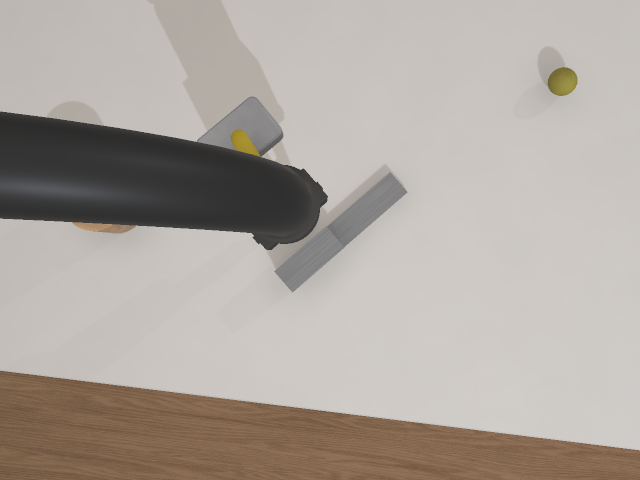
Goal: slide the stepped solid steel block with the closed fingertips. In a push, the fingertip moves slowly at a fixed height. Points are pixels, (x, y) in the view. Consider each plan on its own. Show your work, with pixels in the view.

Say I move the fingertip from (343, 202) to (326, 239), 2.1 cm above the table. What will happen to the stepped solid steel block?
Center of mass: (323, 247)
The line of the push goes through the center of mass.
That leaves almost no lever to turn it.
Answer: It slides along with almost no turn.

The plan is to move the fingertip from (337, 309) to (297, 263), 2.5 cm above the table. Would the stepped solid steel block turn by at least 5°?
Center of mass: (323, 247)
Looking along the push, its line passes 3.3 cm left of the center of mass.
Pushing on the left turns it clockwise.
Answer: Yes.

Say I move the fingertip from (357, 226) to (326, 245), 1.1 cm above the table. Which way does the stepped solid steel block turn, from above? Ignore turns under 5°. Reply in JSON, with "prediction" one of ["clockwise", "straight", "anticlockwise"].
Center of mass: (323, 247)
The line of the push goes through the center of mass.
That leaves almost no lever to turn it.
Answer: {"prediction": "straight"}

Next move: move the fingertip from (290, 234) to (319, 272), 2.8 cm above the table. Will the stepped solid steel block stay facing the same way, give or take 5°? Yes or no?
Center of mass: (323, 247)
Looking along the push, its line passes 2.1 cm right of the center of mass.
Pushing on the right turns it counterclockwise.
Answer: No

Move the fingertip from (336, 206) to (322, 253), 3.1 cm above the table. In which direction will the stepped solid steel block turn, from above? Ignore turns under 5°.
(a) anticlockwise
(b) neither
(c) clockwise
Center of mass: (323, 247)
The line of the push goes through the center of mass.
That leaves almost no lever to turn it.
Answer: b
